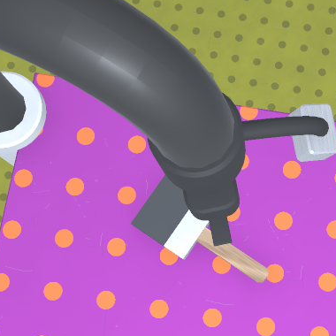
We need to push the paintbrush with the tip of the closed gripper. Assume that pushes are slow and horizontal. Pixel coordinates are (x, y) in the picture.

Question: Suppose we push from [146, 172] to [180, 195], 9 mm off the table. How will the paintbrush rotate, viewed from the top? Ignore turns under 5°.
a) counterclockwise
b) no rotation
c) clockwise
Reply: c
